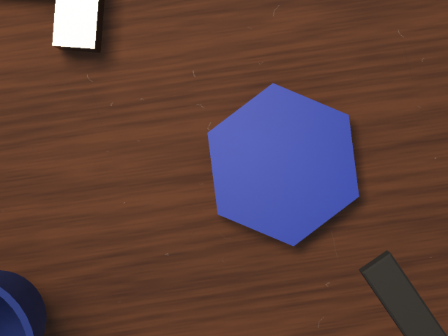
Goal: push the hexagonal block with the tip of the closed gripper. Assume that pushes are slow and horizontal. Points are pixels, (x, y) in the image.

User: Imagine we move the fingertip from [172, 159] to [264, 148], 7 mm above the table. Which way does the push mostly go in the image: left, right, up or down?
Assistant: right

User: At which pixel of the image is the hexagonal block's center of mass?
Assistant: [282, 164]

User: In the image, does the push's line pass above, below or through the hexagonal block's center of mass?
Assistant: Above it

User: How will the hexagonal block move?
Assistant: It slides, and turns clockwise by about 10° (seen from above).
